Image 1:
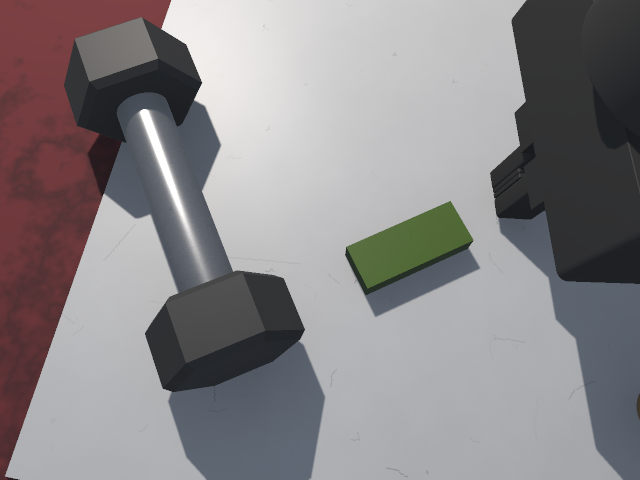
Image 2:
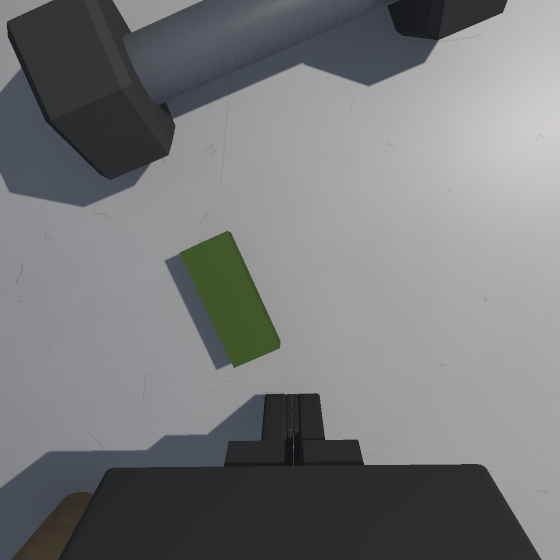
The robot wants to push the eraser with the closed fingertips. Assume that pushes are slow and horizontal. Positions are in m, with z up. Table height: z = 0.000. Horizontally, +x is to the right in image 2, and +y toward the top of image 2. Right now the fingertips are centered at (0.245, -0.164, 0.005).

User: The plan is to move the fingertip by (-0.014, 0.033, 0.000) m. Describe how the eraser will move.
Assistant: It slides along with almost no turn.

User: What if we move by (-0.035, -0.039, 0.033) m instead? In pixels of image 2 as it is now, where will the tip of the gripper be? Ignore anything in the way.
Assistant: (202, 543)

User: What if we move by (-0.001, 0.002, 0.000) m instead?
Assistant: (290, 407)
